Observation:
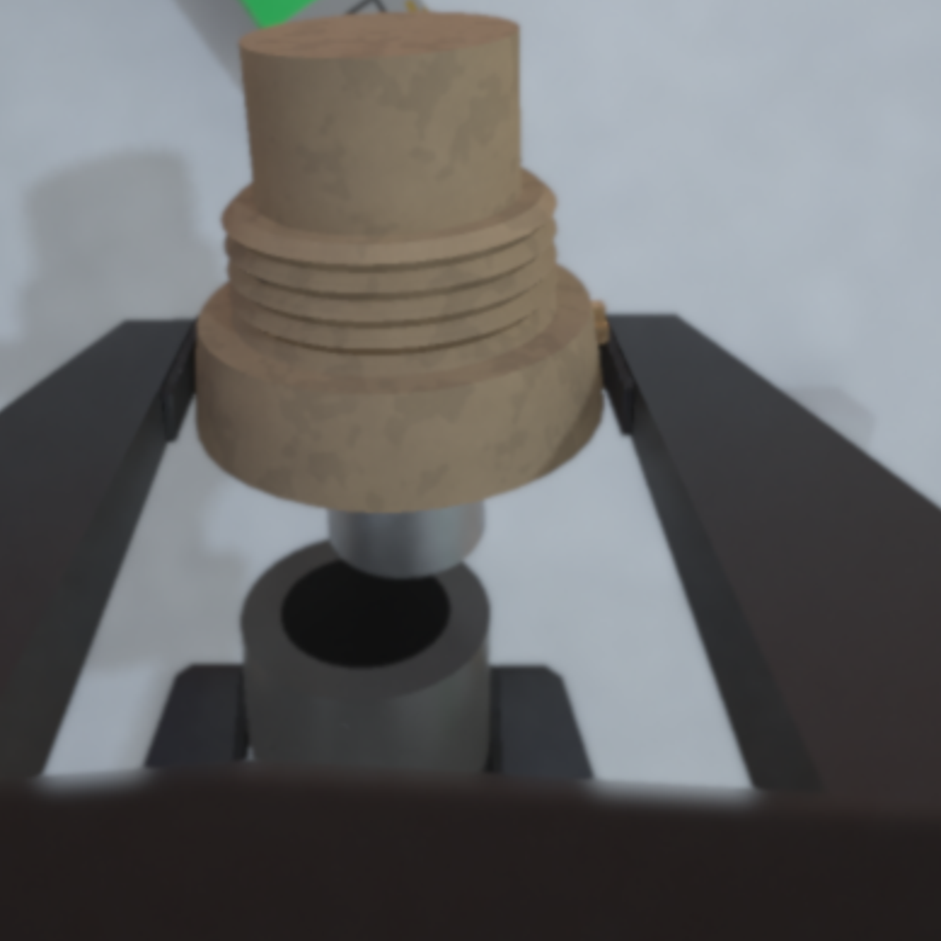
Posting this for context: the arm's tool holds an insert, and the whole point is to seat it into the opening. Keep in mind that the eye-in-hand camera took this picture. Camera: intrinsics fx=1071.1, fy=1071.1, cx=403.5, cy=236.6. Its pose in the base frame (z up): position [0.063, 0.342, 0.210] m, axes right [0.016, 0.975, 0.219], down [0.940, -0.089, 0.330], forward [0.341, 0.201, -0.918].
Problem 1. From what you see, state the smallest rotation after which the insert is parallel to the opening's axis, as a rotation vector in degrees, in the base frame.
[0, 1, -2]

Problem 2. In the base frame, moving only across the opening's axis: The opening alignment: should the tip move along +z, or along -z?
+z

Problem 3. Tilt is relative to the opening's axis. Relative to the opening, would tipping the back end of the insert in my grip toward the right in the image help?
Yes

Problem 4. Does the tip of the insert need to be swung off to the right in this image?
No.

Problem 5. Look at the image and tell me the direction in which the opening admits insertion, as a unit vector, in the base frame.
[1.00, 0.00, 0.00]

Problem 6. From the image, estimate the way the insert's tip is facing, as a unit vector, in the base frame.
[1.00, 0.03, 0.01]

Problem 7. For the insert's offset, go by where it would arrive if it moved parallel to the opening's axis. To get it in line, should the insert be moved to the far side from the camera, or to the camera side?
To the camera side, 2 mm.

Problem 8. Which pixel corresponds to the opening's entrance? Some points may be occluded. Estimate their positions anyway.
(365,607)

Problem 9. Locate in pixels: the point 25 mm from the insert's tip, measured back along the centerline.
(394,311)

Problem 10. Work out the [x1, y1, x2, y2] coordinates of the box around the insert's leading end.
[332, 488, 481, 577]

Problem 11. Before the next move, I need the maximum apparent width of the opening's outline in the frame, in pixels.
170

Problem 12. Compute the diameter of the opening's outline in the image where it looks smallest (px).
113

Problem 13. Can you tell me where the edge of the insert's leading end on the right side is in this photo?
(481,525)

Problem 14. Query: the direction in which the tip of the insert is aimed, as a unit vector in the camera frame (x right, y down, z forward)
[0.05, 0.94, 0.34]

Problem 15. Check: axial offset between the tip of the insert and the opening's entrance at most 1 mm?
no

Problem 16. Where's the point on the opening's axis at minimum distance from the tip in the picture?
(363,543)

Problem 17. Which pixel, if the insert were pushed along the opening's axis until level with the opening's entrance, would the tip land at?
(408,593)

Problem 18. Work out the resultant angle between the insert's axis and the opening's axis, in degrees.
2
